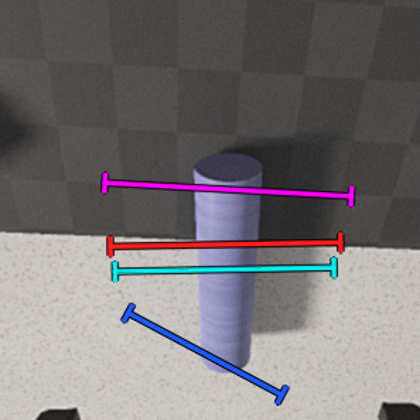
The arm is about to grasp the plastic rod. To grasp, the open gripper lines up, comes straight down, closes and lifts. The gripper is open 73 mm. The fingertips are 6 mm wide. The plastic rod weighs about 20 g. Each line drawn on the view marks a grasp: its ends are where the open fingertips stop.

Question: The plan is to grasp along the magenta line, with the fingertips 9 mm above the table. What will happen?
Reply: It's held firmly, and lifts cleanly.
